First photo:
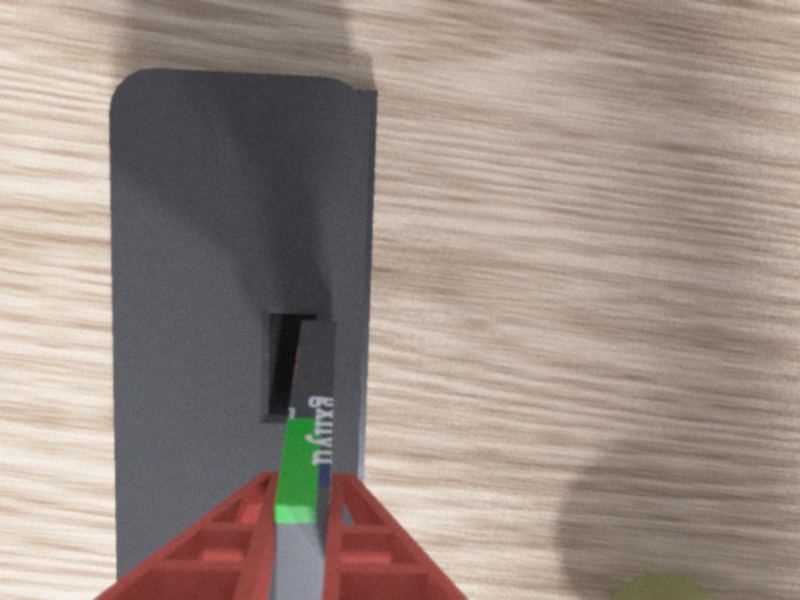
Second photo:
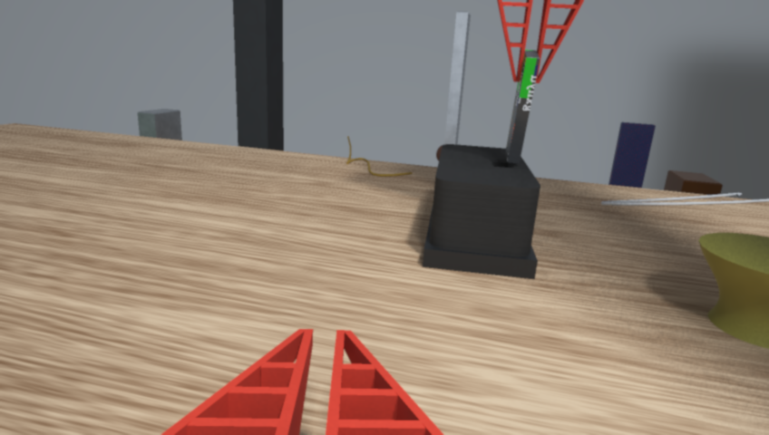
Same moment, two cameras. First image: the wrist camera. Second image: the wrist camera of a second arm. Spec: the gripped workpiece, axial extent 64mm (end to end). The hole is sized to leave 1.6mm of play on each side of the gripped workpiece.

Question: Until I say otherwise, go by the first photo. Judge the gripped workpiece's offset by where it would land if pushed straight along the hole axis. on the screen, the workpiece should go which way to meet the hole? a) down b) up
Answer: a

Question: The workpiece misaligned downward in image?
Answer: No

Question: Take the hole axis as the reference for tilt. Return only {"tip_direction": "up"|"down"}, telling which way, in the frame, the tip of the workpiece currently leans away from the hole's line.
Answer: {"tip_direction": "up"}

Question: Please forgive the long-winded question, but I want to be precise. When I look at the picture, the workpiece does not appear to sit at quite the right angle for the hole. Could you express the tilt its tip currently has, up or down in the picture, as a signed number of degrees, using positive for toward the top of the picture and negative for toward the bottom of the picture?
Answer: +13.1°

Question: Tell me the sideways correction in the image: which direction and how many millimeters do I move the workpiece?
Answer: Left, 6.3 mm

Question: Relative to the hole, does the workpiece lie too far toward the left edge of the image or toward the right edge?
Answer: It lies too far toward the right edge.
